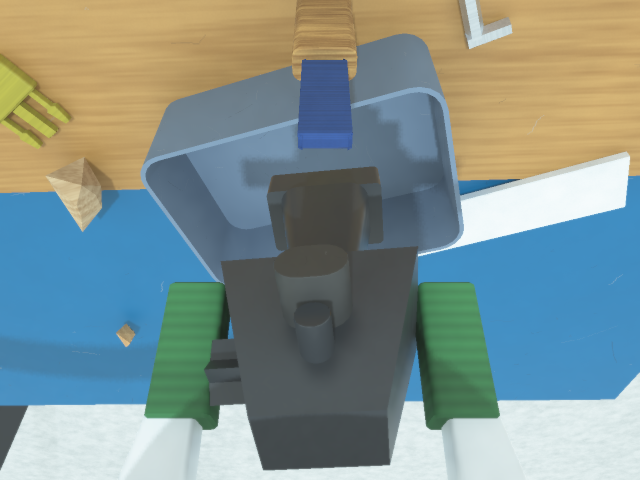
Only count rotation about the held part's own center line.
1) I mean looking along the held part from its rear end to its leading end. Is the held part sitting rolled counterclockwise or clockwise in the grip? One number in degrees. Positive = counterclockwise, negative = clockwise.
6
